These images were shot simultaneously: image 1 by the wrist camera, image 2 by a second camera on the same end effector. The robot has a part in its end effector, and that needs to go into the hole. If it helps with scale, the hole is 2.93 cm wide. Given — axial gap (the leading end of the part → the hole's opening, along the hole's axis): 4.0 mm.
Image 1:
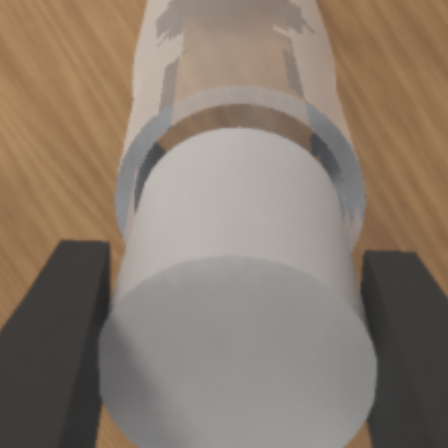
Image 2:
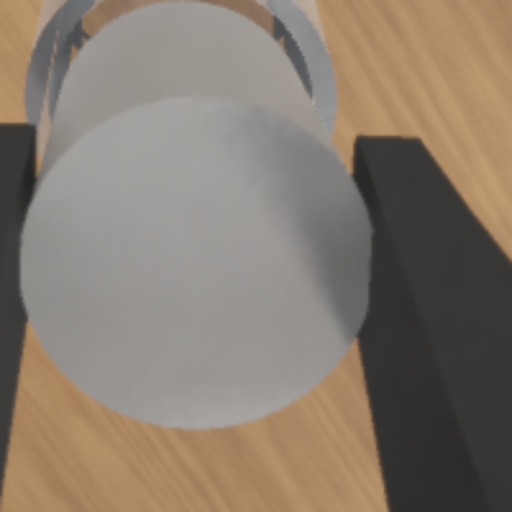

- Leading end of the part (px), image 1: (239, 216)
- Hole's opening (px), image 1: (239, 202)
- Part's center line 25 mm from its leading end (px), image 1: (235, 345)
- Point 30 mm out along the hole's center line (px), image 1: (245, 332)
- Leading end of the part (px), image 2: (181, 120)
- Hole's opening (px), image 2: (179, 102)
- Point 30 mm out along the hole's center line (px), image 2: (182, 271)
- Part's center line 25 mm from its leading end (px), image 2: (194, 238)
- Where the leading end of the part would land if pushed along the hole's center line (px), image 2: (181, 102)
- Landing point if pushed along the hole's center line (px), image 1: (238, 202)

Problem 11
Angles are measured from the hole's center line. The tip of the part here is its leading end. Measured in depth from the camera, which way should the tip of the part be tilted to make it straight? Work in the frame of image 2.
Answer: Toward the camera

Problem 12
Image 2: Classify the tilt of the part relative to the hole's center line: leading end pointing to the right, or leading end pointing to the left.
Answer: Left

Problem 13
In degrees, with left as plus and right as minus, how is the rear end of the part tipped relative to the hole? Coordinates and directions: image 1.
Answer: +2°

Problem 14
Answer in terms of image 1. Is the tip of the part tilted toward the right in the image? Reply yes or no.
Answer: yes
